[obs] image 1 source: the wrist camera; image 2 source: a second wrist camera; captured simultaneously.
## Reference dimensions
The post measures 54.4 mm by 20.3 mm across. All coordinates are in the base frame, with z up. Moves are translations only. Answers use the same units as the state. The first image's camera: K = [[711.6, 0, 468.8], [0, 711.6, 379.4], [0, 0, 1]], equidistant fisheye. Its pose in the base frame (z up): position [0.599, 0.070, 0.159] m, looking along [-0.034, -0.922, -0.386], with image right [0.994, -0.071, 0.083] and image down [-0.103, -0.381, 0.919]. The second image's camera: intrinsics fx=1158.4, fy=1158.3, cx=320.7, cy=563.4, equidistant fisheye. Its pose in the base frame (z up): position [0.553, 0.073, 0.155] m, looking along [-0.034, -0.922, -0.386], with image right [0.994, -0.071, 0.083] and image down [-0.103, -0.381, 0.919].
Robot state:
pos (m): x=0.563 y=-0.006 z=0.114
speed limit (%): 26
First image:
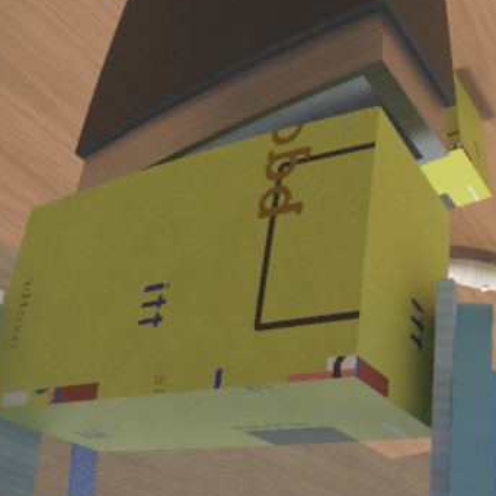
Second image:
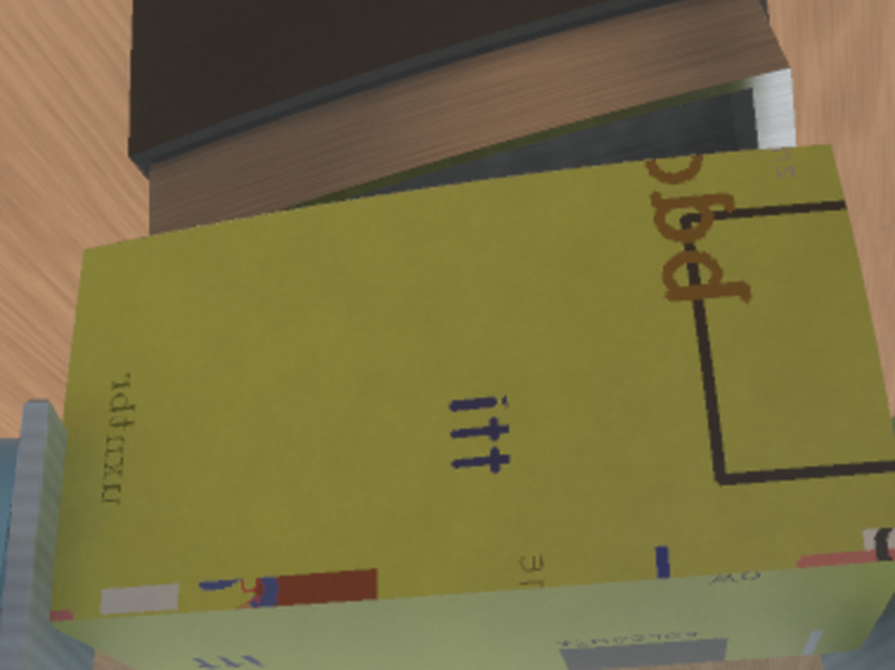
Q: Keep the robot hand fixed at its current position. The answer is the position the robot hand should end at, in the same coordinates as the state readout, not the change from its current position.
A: x=0.563 y=-0.006 z=0.114
